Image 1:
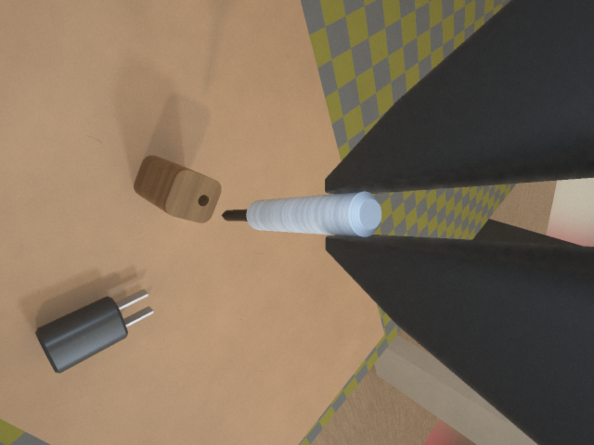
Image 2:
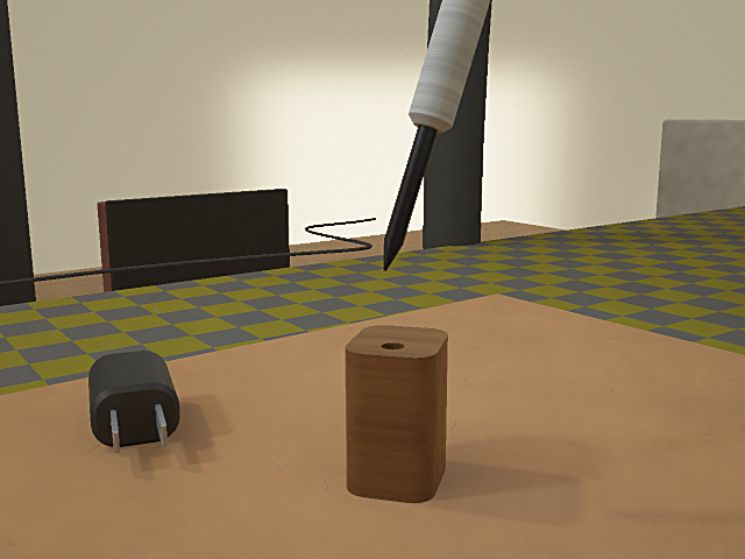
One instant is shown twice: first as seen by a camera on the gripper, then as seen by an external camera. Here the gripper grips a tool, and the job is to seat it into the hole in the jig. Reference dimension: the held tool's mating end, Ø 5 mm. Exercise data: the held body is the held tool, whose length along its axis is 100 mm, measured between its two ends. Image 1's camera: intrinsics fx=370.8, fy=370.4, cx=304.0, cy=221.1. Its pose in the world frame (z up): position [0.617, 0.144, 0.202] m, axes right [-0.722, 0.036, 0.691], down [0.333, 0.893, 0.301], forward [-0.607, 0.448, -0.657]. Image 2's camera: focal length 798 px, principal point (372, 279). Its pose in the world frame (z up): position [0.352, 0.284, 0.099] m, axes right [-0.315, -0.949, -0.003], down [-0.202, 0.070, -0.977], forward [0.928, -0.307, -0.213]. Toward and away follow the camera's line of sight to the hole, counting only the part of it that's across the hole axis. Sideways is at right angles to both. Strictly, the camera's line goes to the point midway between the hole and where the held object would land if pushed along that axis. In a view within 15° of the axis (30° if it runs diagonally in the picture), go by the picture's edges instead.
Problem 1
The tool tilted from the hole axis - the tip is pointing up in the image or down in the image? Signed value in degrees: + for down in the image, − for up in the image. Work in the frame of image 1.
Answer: 10.4
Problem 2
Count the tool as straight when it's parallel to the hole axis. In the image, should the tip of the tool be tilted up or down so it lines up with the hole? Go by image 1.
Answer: up
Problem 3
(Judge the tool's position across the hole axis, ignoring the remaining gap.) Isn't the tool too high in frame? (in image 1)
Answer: No
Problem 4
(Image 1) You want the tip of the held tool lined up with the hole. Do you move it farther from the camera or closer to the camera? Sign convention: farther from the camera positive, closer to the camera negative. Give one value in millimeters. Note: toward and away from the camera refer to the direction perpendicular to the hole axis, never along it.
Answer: 0.1
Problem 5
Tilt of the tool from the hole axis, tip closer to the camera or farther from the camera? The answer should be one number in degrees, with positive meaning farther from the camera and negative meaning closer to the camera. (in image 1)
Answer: 18.3
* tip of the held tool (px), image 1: (222, 215)
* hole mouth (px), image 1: (203, 200)
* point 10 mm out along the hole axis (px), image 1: (213, 205)
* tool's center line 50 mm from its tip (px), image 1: (273, 215)
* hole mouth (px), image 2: (392, 346)
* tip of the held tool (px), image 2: (384, 270)
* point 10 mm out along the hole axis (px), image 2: (392, 308)
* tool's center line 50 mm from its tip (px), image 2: (442, 81)
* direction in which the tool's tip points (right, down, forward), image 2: [-0.29, 0.96, 0.00]
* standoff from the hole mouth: 19.5 mm
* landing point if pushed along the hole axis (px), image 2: (384, 344)
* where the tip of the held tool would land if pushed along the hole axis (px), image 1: (201, 204)
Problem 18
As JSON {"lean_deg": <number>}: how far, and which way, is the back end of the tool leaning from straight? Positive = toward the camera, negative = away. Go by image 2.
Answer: {"lean_deg": -12.9}
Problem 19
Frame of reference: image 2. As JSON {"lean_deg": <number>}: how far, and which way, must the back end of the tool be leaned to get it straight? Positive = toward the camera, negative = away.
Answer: {"lean_deg": 12.9}
